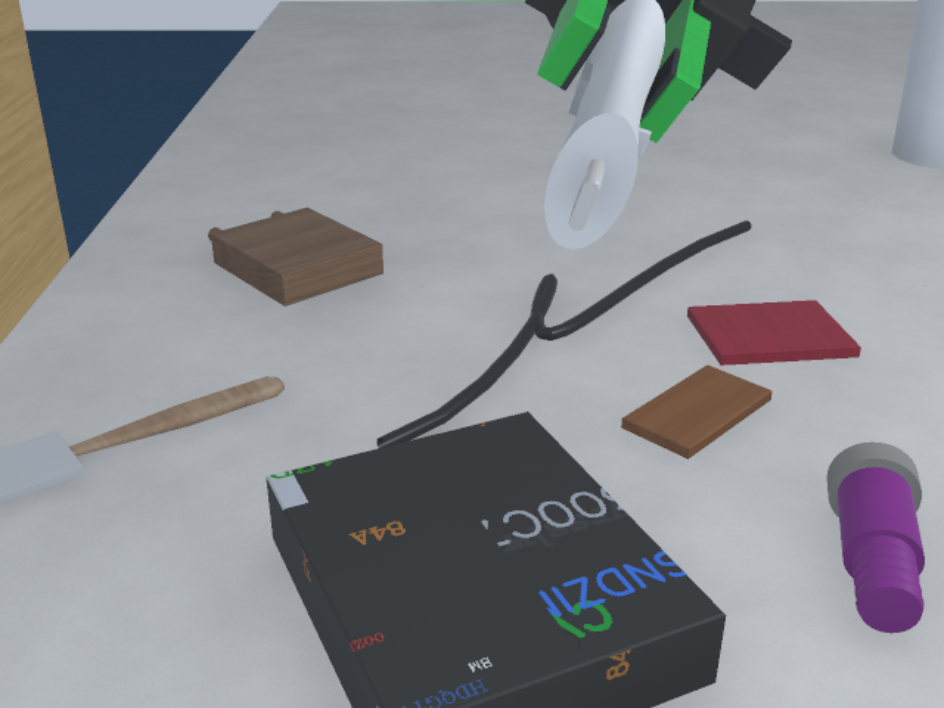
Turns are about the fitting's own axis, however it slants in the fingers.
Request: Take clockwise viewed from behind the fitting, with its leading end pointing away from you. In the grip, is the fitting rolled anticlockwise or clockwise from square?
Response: clockwise

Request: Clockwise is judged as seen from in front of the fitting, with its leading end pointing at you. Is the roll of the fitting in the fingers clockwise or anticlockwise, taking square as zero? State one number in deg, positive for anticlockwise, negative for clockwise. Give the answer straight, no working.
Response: 13

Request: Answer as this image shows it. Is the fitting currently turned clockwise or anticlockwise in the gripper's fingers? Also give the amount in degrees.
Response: 13 deg anticlockwise

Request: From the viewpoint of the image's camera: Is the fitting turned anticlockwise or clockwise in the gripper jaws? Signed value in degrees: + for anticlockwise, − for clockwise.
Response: 13
